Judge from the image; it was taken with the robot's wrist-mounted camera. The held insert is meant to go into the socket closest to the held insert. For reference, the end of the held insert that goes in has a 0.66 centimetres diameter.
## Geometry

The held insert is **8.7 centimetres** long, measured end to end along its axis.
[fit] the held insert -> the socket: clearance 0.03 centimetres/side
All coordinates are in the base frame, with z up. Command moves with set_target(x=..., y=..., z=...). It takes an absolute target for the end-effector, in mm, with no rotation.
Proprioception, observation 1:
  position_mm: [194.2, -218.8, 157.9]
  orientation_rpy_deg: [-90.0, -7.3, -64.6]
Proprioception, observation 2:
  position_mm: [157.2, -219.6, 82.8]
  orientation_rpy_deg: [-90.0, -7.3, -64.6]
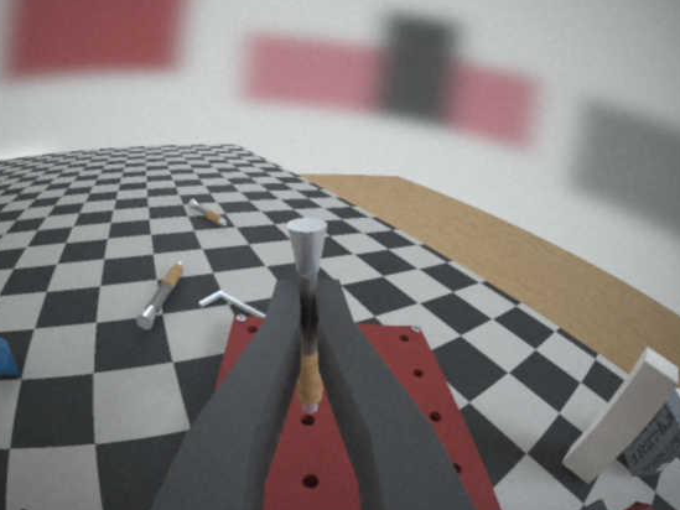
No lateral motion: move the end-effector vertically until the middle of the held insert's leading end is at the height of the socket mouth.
set_target(x=157.2, y=-219.6, z=70.4)
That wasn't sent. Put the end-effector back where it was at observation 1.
set_target(x=194.2, y=-218.8, z=157.9)
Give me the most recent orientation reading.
[-90.0, -7.3, -64.6]
